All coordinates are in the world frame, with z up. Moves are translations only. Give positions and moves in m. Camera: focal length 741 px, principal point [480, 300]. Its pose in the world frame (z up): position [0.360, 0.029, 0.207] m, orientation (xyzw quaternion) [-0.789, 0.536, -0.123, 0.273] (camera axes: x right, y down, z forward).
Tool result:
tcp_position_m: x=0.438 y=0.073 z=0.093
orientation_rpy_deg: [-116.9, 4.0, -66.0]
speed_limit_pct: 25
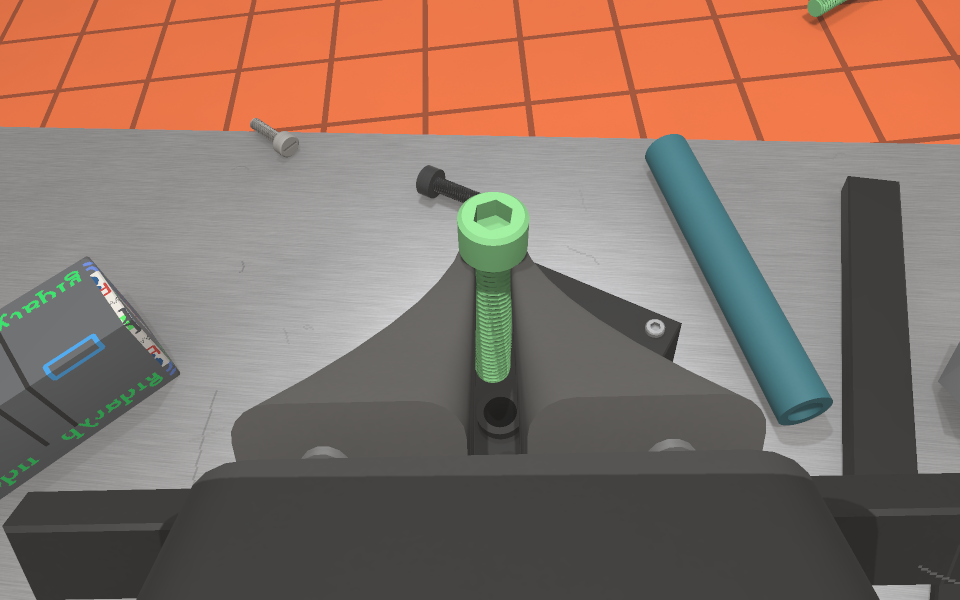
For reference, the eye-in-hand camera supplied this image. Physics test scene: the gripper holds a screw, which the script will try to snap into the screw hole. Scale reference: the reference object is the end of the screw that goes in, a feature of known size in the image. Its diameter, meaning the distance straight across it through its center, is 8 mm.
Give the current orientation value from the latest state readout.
[-116.9, 4.0, -66.0]
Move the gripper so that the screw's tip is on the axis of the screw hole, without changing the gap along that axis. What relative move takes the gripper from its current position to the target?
x=0.001 y=0.001 z=0.000
